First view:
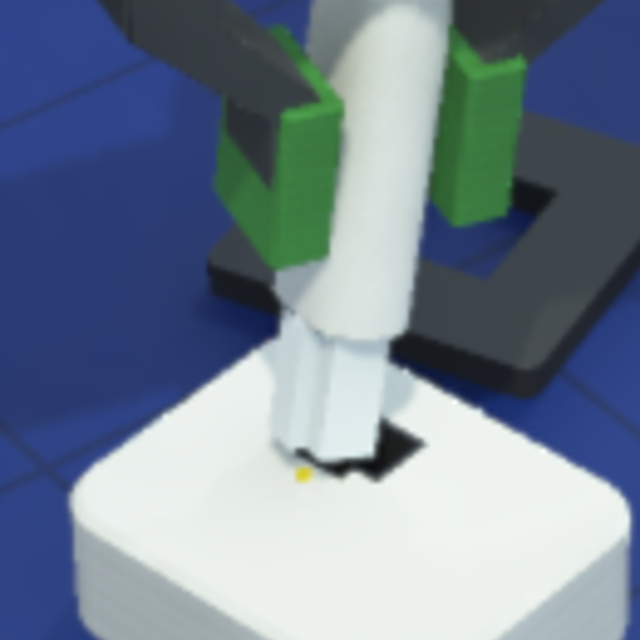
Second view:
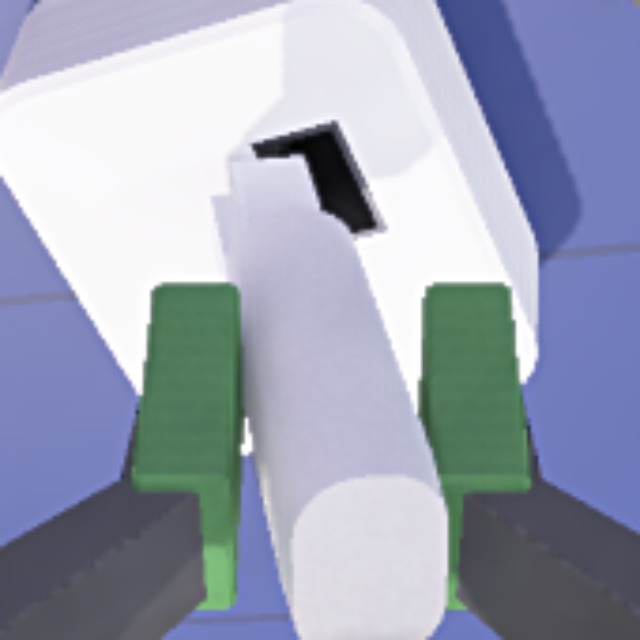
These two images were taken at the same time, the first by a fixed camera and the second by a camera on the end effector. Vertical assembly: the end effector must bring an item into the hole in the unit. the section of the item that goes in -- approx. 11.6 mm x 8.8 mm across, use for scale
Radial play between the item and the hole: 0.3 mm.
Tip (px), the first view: (322, 436)
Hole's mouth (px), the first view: (356, 436)
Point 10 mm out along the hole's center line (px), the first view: (354, 367)
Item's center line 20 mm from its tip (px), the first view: (345, 268)
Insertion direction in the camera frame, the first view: [0.02, 0.78, 0.63]
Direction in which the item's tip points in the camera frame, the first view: [-0.13, 0.91, 0.39]
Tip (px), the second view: (268, 213)
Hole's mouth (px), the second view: (320, 188)
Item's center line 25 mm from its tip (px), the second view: (308, 353)
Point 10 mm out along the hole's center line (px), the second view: (310, 255)
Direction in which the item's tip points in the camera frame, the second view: [-0.16, -0.49, 0.86]
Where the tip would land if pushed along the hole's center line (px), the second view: (271, 195)
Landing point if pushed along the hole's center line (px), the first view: (322, 455)

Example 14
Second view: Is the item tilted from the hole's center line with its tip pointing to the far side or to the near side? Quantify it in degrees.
13° to the far side

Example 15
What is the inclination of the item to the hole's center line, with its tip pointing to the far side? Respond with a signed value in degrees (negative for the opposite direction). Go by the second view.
13

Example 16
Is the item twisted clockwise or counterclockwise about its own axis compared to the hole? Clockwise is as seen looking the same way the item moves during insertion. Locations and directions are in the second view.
Clockwise

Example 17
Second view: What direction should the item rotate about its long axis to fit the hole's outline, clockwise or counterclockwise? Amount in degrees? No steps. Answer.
22° counterclockwise

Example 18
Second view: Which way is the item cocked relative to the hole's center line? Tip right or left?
Left

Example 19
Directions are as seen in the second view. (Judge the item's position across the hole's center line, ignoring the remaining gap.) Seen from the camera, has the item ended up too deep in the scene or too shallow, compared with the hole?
Too deep

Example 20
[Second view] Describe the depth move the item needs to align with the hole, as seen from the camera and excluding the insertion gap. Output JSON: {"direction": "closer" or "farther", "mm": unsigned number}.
{"direction": "closer", "mm": 2}
